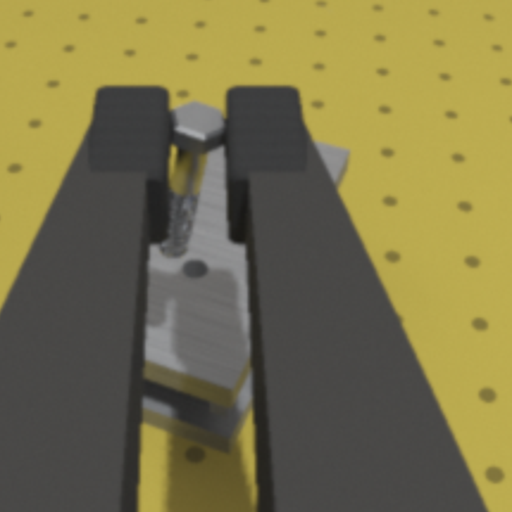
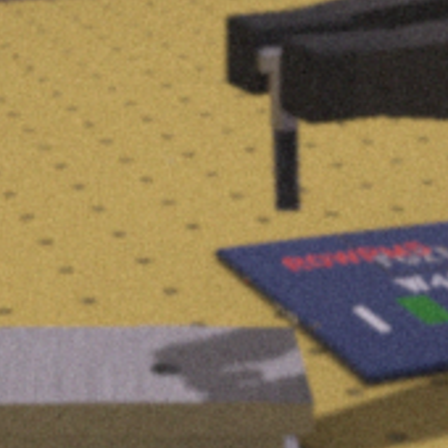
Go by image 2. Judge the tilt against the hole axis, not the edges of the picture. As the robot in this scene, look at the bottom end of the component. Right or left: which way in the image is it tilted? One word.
right

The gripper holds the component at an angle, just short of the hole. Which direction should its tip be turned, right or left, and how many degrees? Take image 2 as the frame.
Left, 4 degrees

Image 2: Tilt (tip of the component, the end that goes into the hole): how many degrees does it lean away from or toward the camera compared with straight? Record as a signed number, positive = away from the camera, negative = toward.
-8°

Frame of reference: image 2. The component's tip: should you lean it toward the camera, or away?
away

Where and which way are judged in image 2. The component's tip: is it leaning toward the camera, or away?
toward

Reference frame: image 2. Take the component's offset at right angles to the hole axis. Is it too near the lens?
No

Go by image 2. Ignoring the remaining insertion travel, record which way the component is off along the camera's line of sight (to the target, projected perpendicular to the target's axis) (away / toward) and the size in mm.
Away, 5.9 mm

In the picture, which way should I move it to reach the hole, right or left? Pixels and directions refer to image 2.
left

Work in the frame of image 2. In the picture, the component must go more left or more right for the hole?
More left

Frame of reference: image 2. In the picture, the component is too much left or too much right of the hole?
Too much right
